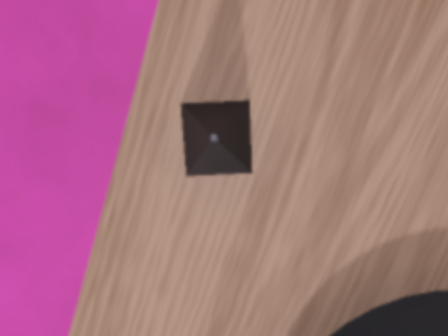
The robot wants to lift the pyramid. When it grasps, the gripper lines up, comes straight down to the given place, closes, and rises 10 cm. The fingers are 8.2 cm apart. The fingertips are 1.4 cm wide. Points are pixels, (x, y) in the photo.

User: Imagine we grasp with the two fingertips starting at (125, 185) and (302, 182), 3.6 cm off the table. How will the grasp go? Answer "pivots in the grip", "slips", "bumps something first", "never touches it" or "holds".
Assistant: never touches it
